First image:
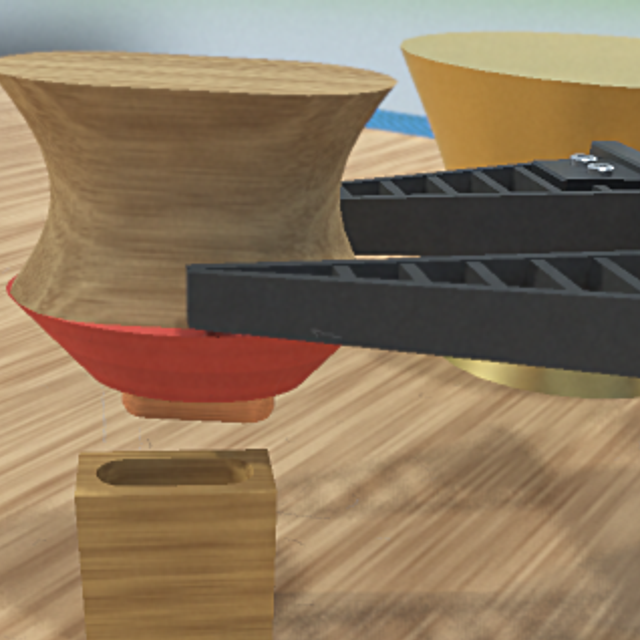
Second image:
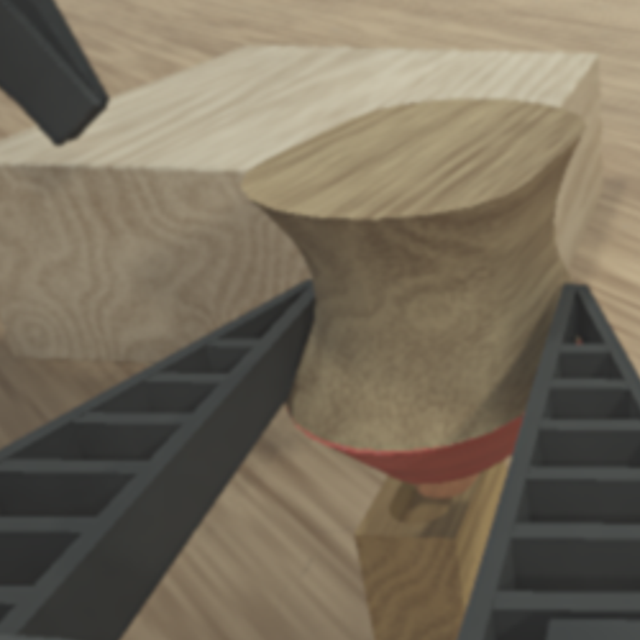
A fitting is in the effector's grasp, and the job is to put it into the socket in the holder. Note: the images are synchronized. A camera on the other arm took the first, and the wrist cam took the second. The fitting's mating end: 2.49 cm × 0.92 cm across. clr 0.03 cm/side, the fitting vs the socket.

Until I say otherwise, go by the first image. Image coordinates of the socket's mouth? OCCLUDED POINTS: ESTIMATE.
(175, 471)

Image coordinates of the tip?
(198, 410)

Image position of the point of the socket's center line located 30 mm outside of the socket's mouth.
(170, 287)

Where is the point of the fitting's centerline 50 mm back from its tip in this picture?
(194, 72)

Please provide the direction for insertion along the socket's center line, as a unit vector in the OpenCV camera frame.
[-0.04, 0.83, 0.55]

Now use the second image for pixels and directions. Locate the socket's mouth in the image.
(434, 475)

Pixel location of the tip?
(465, 453)

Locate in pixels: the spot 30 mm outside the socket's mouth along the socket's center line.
(412, 315)

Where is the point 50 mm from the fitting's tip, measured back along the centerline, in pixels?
(432, 148)

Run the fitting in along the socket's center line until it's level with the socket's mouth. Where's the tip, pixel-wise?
(469, 492)

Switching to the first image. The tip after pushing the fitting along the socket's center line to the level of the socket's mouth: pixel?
(199, 452)

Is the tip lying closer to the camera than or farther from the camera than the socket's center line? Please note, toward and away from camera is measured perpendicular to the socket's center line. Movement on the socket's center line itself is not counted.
Farther

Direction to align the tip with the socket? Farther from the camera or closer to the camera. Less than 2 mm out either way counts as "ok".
Closer

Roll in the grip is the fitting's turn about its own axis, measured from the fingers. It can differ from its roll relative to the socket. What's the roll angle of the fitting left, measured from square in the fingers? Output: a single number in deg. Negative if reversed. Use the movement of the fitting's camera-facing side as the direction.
12

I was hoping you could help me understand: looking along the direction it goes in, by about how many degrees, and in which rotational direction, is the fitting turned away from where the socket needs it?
8° clockwise

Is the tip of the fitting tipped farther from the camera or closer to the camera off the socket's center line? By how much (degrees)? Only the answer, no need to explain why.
0°

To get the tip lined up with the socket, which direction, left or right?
Left

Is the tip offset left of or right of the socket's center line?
Right
